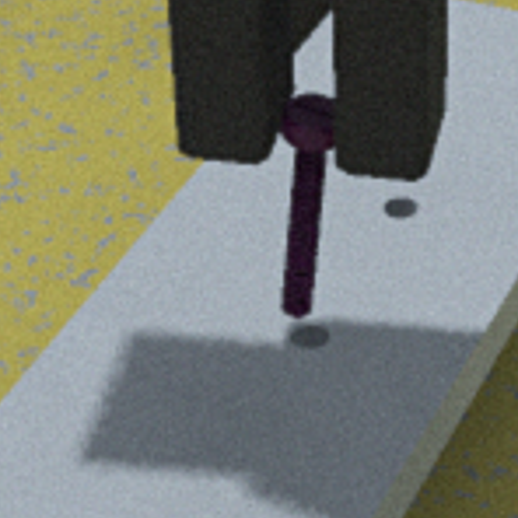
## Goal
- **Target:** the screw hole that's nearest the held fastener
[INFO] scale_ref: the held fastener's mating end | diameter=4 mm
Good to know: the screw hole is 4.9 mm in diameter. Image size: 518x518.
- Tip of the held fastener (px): [296, 308]
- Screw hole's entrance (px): [310, 336]
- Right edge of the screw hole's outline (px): [329, 335]
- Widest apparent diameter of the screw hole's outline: 39 px
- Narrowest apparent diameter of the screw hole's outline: 24 px
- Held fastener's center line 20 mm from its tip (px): [308, 183]
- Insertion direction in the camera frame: [-0.03, 0.80, 0.60]
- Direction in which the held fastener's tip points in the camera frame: [-0.16, 0.76, 0.63]
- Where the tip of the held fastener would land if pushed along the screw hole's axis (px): [298, 344]
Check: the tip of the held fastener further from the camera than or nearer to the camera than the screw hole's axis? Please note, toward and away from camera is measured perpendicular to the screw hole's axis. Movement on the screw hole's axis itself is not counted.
Nearer
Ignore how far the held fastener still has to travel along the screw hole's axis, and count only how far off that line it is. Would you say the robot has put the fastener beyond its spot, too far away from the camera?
No
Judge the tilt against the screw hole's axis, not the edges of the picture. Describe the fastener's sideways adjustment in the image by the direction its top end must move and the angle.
Left, 7°
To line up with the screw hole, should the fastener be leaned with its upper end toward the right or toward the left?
Its upper end should be leaned toward the left.
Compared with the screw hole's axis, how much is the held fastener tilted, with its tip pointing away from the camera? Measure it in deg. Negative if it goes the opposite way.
3
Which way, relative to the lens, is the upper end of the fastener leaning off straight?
Toward the lens
